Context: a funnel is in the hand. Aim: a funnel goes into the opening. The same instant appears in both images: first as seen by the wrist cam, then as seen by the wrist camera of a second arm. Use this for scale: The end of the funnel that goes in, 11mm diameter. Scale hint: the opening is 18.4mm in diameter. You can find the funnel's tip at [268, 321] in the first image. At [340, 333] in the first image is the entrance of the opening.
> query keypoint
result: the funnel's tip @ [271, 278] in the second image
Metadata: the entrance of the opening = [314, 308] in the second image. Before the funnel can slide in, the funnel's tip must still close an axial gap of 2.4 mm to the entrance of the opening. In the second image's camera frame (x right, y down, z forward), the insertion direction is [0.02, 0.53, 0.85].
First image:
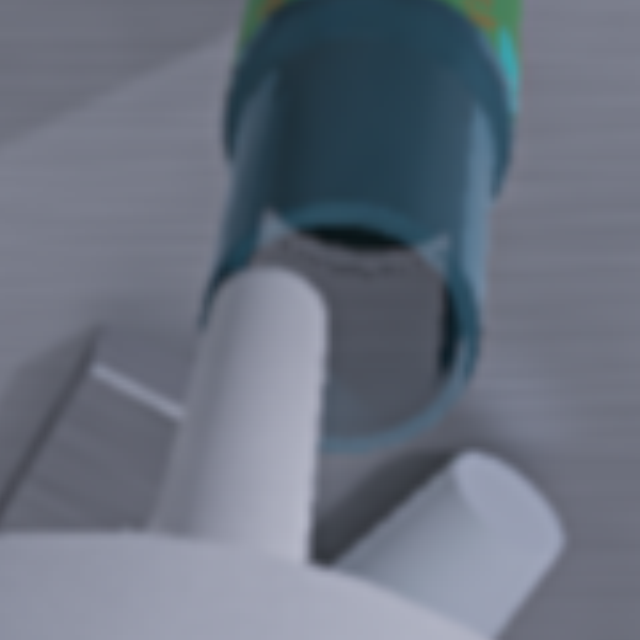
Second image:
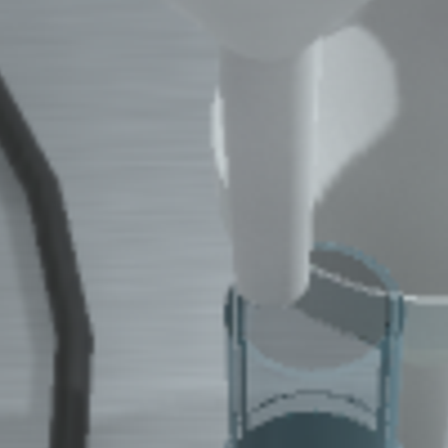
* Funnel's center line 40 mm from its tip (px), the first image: [214, 623]
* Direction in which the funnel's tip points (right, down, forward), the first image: [0.07, -0.64, 0.76]
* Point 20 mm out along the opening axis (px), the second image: [316, 194]
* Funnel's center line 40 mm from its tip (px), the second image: [268, 27]
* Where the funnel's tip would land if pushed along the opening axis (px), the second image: [271, 291]
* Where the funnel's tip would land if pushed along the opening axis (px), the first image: [270, 305]

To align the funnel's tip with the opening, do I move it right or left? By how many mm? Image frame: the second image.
Right, 5 mm

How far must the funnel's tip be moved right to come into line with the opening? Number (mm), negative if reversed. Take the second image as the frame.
5

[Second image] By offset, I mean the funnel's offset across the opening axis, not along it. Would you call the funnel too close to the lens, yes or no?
No

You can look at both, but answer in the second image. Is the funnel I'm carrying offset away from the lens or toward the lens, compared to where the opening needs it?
It's offset away from the lens.
